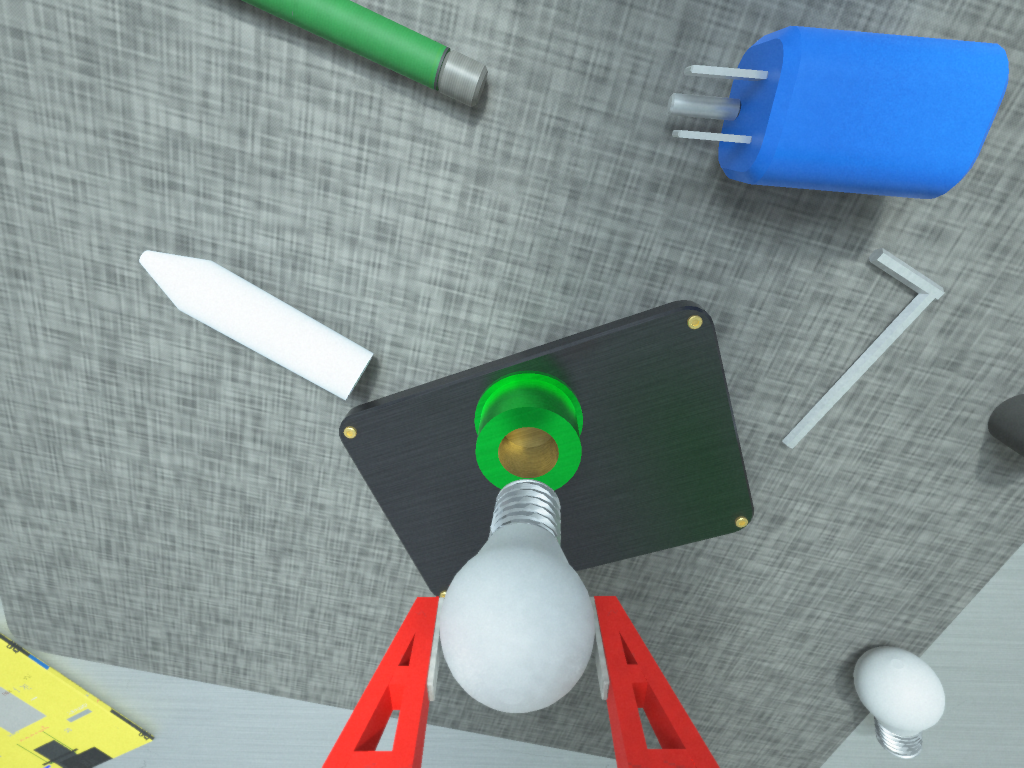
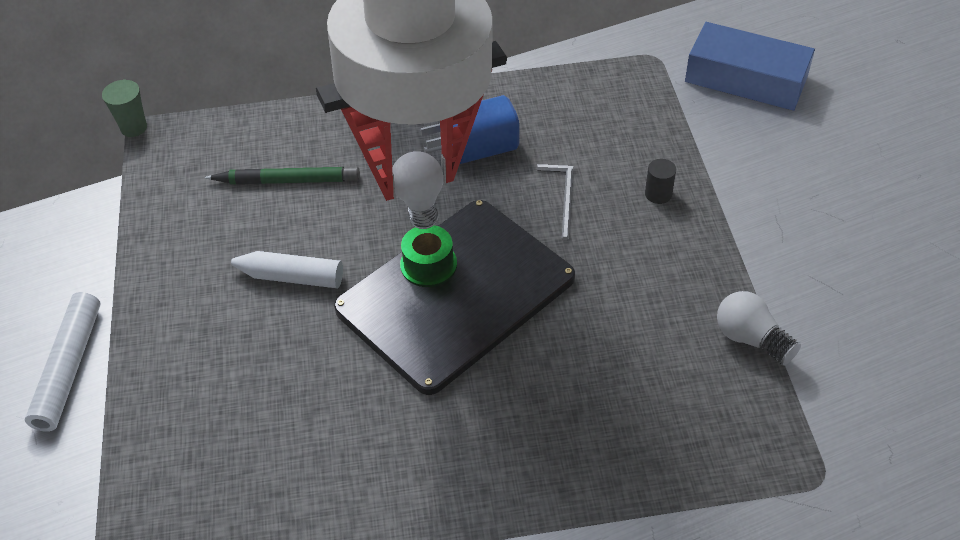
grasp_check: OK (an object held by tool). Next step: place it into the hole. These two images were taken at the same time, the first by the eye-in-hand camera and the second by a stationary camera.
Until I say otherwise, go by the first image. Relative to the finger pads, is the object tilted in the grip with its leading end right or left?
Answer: right

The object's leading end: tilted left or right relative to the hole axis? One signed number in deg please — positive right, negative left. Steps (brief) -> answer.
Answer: Leading end at (528, 504)
50 mm back along its center line: (510, 692)
If it were straight, that would be at (526, 692)
The difference has a component of 16.0 px left
At about 5.85 px/mm, that's 16.0 / 5.85 = 2.7 mm
Its tail end leans asin(2.7 / 50) = 3° that way, so its leading end points right
Answer: +3

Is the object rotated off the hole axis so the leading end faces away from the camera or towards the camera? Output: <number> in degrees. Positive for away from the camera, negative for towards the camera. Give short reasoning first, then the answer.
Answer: If it were straight, the object would be seen about 39° from end-on
It's seen about 39° from end-on
Its tail end leans 39 - 39 = 0°
Answer: 0
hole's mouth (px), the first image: (528, 453)
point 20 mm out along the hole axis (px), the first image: (528, 496)
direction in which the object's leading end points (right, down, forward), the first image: [0.09, -0.44, 0.89]
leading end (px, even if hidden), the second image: (424, 219)
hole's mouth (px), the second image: (426, 244)
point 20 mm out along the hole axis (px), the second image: (424, 222)
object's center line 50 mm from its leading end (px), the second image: (413, 160)
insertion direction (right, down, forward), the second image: [0.03, 0.63, 0.78]
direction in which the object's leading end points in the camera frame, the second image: [0.08, 0.61, 0.79]
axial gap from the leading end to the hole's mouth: 22.9 mm
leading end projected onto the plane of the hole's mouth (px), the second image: (426, 244)
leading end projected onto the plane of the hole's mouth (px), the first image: (528, 453)
